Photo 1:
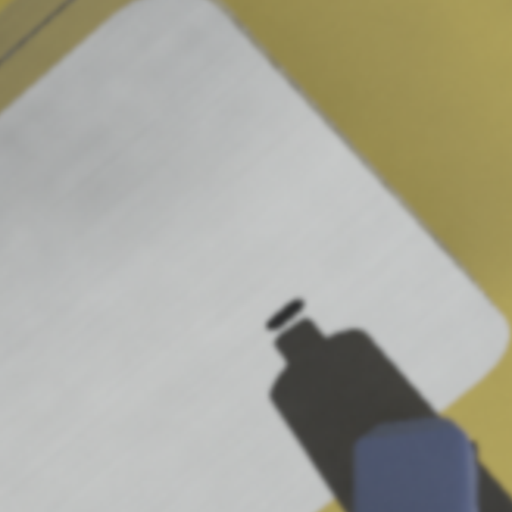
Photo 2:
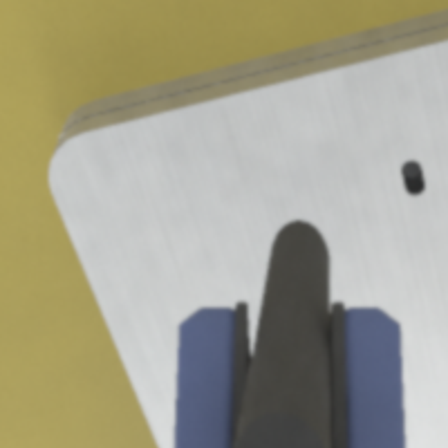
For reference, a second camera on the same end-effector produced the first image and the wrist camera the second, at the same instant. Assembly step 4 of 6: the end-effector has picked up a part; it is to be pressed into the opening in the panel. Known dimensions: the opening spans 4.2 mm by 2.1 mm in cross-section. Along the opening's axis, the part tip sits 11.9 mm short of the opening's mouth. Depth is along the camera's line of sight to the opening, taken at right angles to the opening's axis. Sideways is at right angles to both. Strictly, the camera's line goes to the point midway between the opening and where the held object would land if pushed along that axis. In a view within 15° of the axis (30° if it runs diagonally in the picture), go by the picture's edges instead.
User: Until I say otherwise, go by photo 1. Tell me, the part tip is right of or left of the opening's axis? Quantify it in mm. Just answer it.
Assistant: 0.3 mm left
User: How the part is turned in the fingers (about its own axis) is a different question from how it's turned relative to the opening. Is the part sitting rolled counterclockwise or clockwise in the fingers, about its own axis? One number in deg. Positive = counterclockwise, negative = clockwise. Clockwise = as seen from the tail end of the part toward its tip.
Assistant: 2
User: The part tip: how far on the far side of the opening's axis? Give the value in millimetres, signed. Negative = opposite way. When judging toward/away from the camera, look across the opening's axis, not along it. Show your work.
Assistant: Photo 1: tip at [292, 332], opening at [285, 314]
Photo 2: tip at [301, 242], opening at [413, 178]
Let g be the gap along the axis, d the offset away from photo 1's camera, and s the offset to the right in photo 1
s ≈ -0.3 mm
In photo 1 it looks 1.5 mm out along the axis: 0.78 g + 0.62 d = 1.5
In photo 2 it looks -12.5 mm across the axis (right is positive): 0.99 d + 0.13 s = -12.5
Solving: g = 11.9 mm, d = -12.6 mm
Answer: -12.6
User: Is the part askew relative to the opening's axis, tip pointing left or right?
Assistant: Left
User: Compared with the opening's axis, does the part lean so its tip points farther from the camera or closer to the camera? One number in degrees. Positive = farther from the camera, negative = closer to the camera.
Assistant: 2
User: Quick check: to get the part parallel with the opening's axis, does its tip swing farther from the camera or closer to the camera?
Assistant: Closer
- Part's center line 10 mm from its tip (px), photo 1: [351, 409]
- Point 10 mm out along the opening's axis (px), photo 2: [420, 221]
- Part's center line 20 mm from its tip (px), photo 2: [293, 341]
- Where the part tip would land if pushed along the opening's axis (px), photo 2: [301, 189]
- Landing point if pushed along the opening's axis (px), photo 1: [232, 241]
